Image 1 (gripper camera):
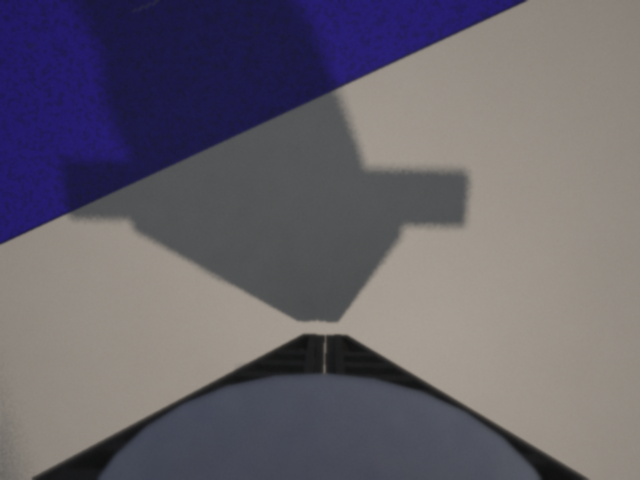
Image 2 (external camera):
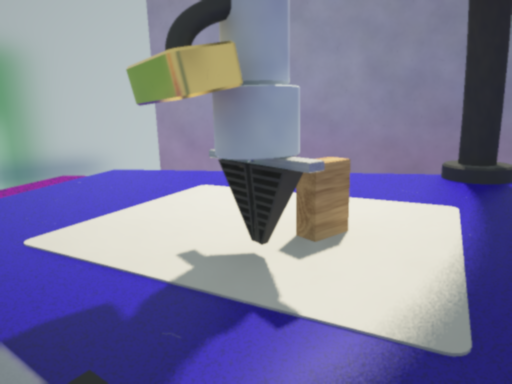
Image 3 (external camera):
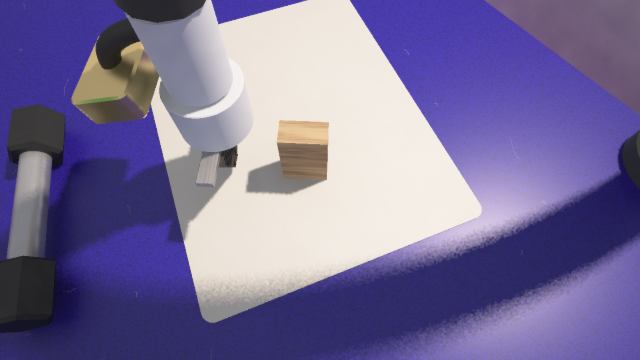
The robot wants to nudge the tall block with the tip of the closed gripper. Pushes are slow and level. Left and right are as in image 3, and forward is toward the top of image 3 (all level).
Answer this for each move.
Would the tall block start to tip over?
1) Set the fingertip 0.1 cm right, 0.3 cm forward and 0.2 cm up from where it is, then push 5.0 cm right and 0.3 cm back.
No
